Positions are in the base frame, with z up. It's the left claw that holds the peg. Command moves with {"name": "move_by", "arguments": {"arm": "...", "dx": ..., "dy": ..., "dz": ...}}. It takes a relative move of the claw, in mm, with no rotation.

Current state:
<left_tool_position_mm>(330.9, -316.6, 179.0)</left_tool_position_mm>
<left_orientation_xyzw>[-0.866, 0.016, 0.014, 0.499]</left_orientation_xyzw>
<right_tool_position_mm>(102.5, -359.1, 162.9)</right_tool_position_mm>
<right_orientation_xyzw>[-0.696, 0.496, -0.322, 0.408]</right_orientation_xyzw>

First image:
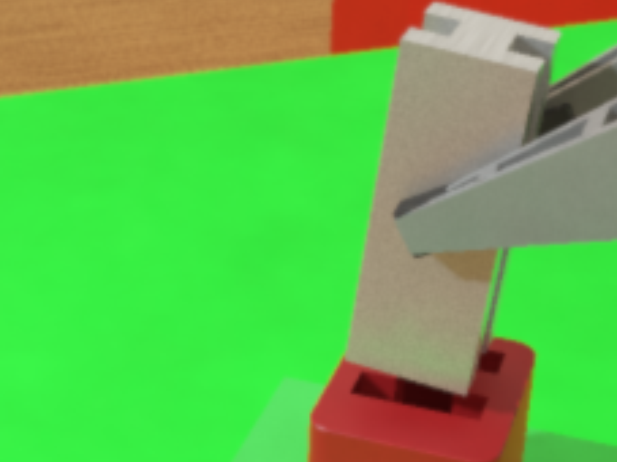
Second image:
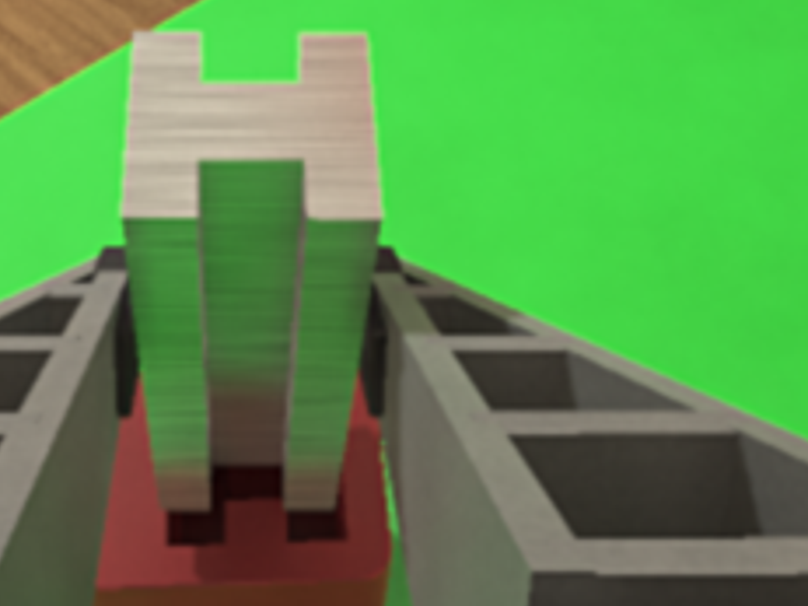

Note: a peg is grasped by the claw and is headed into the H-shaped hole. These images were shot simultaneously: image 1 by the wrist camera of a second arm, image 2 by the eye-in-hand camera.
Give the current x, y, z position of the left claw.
(330.9, -316.6, 179.0)
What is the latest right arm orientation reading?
[-0.696, 0.496, -0.322, 0.408]
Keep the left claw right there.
{"name": "move_by", "arguments": {"arm": "left", "dx": 0.0, "dy": 0.0, "dz": 0.0}}
